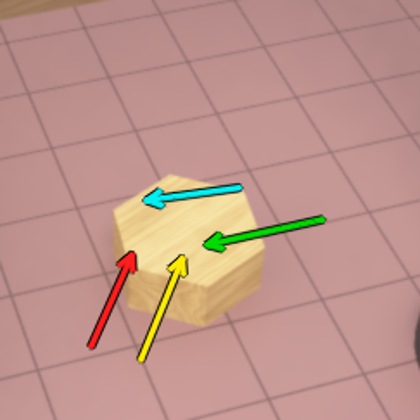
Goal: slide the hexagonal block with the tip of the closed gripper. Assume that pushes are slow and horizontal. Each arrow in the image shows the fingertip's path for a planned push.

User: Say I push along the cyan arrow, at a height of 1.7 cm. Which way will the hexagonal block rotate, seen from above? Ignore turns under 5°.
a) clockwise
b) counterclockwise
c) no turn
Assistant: b
